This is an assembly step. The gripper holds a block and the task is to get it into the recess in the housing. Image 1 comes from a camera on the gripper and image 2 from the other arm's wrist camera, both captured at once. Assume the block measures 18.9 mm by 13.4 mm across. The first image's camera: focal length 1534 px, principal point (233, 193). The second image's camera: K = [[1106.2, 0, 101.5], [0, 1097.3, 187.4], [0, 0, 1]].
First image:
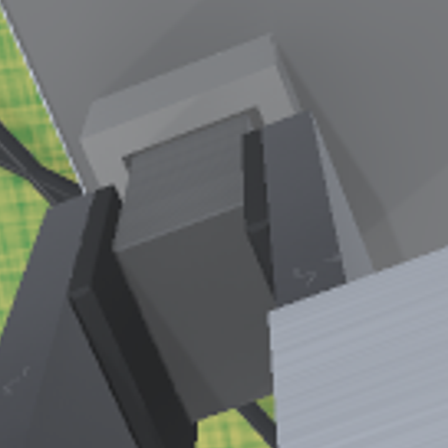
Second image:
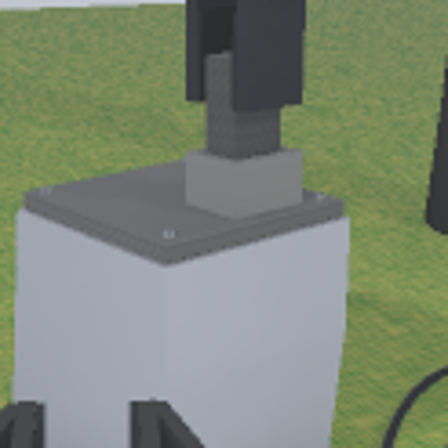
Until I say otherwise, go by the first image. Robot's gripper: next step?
It's lined up and straight, so slide it straight in.
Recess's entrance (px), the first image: (225, 217)
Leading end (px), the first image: (222, 211)
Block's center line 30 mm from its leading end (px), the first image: (219, 313)
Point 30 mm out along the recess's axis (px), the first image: (225, 321)
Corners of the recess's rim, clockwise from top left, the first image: (121, 157), (257, 105), (326, 276), (194, 324)
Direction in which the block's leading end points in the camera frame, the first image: [0.00, -0.31, 0.95]
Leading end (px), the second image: (242, 150)
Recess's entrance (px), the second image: (244, 151)
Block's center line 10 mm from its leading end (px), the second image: (242, 119)
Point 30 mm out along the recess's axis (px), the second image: (246, 55)
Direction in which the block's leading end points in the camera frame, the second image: [0.02, 0.96, 0.27]
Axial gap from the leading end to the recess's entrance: 0.2 mm
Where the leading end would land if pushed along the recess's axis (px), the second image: (242, 151)
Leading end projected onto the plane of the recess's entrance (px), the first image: (222, 210)
